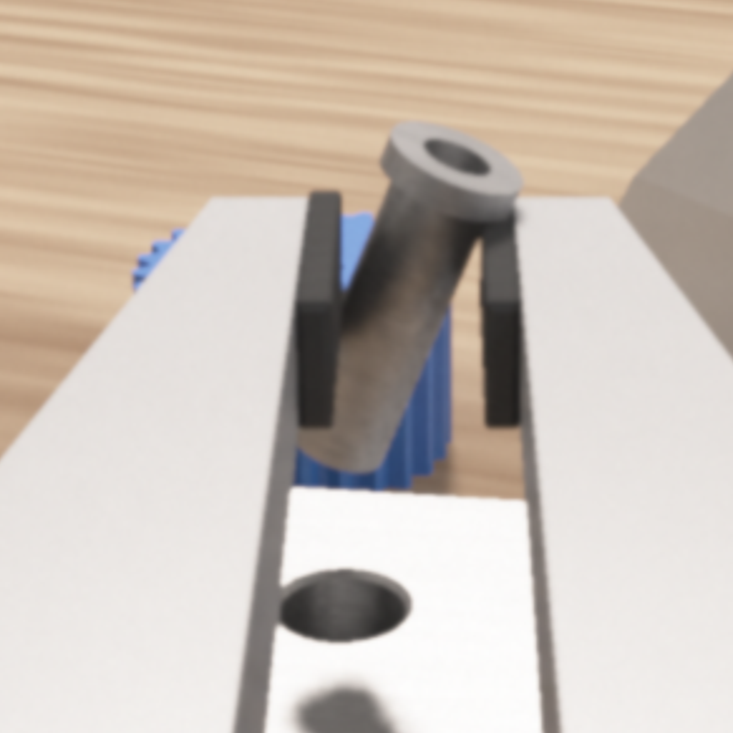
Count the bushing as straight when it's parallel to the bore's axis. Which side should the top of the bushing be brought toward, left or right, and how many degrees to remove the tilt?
Left, 21°
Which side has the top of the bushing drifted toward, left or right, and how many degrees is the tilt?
Right, 21°
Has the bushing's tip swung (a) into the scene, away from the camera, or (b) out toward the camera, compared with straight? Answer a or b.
a
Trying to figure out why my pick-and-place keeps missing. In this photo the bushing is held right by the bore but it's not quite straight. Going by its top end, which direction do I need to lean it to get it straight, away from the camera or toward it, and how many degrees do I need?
Away from the camera, 3°
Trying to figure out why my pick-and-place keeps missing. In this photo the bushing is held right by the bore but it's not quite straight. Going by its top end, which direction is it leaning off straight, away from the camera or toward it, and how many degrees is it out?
Toward the camera, 3°
